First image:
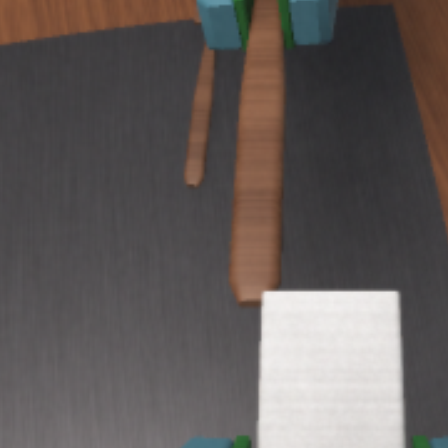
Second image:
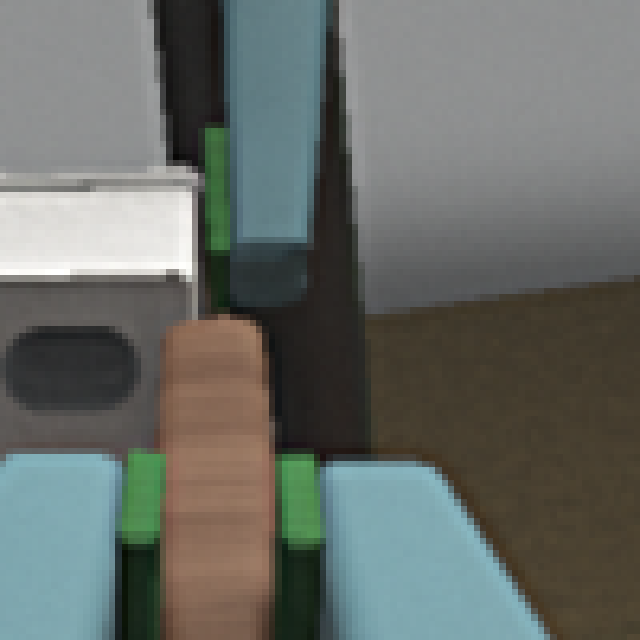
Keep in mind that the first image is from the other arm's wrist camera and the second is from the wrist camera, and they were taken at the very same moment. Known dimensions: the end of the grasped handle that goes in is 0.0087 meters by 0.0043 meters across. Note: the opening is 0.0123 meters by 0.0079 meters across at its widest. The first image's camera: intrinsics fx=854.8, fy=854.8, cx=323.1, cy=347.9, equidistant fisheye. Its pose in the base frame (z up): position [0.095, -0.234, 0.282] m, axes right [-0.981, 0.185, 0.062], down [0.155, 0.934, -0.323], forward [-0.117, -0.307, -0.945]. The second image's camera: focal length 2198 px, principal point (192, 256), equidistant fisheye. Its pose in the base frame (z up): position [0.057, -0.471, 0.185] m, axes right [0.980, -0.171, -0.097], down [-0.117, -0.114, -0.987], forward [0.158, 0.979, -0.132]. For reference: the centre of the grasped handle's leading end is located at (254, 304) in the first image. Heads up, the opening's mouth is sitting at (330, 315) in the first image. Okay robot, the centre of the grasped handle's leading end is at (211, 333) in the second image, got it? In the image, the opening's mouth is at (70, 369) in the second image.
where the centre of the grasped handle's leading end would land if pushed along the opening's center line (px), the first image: (253, 307)

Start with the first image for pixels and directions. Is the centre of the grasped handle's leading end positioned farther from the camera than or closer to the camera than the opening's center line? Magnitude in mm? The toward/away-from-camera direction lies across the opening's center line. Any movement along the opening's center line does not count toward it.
closer, 2.5 mm

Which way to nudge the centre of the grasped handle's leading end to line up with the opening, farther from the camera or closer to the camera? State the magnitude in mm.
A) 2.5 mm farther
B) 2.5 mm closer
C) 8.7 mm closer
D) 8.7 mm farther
A
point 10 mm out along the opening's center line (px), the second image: (62, 402)
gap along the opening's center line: 0.5 mm
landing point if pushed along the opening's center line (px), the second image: (211, 331)

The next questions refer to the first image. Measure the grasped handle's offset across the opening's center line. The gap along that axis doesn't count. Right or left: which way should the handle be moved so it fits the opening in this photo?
right

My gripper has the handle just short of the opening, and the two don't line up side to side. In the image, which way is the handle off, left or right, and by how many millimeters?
Left, 12.6 mm
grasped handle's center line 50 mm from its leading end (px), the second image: (214, 538)
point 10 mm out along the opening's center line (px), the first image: (330, 263)

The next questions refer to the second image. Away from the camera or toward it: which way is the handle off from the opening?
toward

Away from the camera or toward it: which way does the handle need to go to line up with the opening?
away
